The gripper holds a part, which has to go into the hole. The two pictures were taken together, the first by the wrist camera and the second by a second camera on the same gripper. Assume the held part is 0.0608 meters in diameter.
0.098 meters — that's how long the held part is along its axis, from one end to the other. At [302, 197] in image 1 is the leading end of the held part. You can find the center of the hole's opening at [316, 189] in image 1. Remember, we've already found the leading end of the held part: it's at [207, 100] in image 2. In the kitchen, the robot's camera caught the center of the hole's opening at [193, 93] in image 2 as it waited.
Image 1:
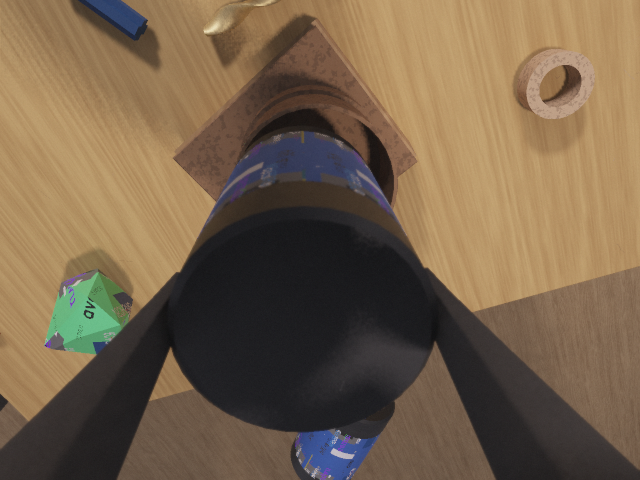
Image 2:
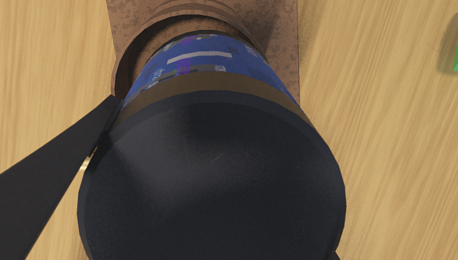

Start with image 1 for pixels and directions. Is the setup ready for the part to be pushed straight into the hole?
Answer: No. Move the part 6.1 mm right. Then push it straight in.
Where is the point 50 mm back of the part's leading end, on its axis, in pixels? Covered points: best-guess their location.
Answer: [303, 247]
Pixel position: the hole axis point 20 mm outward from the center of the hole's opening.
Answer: [317, 204]
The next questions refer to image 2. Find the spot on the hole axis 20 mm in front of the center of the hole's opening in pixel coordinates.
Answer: [192, 107]
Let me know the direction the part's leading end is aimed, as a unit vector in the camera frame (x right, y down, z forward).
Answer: [-0.06, -0.34, 0.94]
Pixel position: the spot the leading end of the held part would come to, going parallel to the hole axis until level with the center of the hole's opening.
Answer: [207, 97]
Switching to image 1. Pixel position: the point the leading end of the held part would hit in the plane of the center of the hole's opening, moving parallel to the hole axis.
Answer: [302, 193]
